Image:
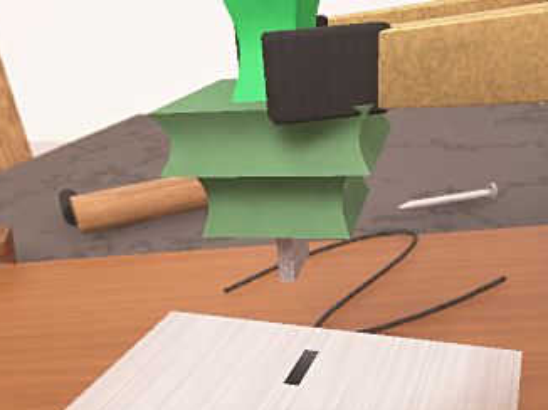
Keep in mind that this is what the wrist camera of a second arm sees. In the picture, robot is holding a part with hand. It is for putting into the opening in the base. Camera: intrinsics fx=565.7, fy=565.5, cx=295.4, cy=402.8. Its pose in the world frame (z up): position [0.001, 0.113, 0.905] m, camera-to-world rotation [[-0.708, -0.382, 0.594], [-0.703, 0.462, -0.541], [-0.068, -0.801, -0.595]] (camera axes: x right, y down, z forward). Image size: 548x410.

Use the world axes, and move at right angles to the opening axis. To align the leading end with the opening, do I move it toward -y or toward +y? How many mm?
0.1 mm +y
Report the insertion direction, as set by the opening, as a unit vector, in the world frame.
[0.00, 0.00, -1.00]
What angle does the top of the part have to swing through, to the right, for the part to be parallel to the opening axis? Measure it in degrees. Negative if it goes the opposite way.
-0.1
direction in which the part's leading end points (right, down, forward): [0.07, 0.80, 0.60]
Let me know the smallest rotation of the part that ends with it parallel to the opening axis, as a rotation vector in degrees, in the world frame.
[0, 0, 0]
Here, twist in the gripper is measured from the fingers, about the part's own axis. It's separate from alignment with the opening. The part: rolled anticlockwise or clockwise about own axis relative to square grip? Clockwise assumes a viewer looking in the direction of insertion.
clockwise
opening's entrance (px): (301, 366)
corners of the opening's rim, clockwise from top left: (304, 349), (319, 351), (298, 385), (283, 383)
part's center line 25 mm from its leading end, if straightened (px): (287, 159)
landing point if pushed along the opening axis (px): (302, 366)
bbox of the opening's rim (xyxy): [283, 349, 319, 385]
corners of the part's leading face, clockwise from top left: (295, 254), (308, 255), (295, 282), (280, 281)
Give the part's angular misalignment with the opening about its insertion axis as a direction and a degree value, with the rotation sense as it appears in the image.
anticlockwise 7.3 deg
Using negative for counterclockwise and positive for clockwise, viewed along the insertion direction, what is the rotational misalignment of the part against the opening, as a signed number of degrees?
-7.3°
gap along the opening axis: 28.8 mm
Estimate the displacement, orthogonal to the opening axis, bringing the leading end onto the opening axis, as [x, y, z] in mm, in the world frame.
[0.2, 0.1, 0.0]
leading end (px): (295, 267)
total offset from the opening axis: 0.2 mm
